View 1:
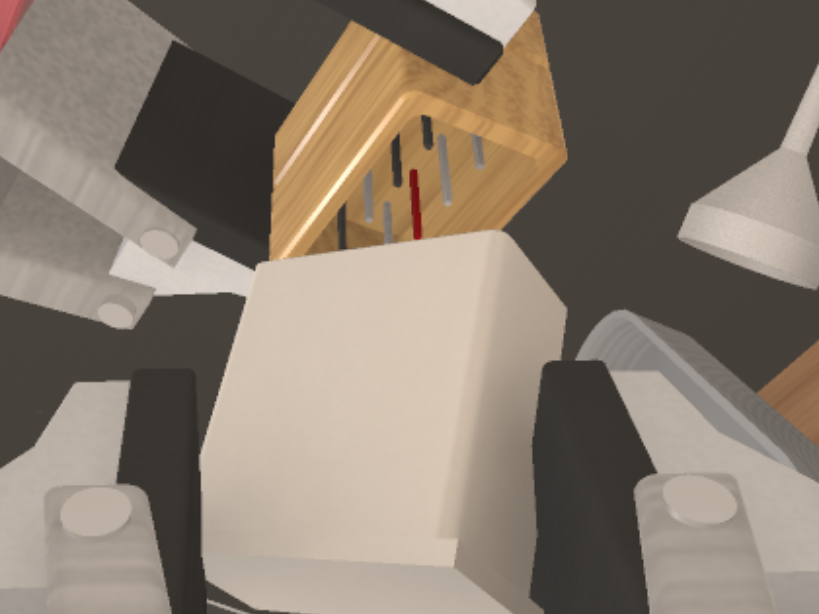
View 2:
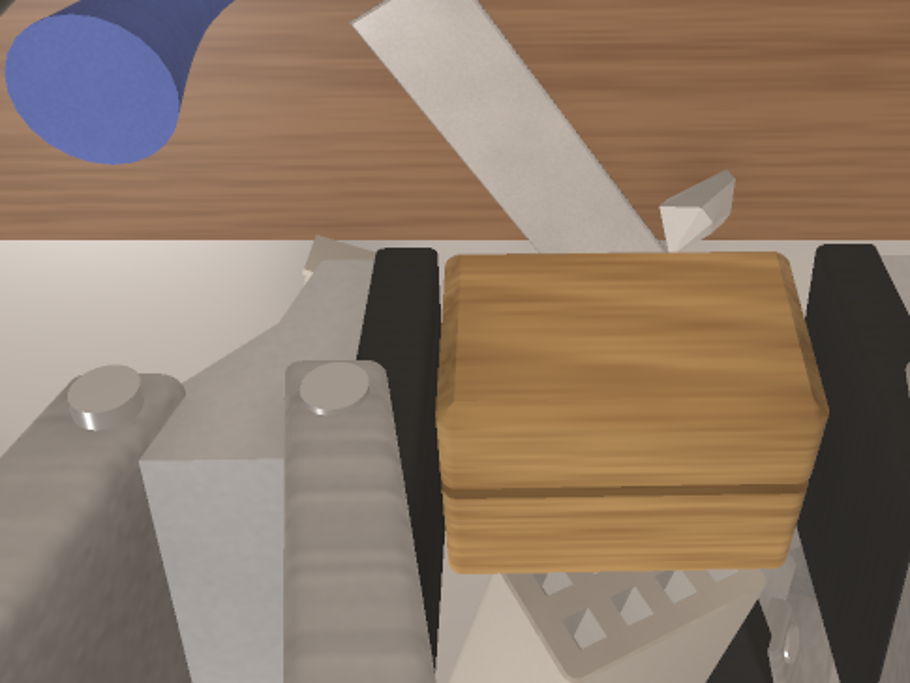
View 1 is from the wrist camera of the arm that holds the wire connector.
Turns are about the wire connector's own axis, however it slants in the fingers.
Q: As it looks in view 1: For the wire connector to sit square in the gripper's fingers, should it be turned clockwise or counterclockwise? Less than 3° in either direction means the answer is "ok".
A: Clockwise
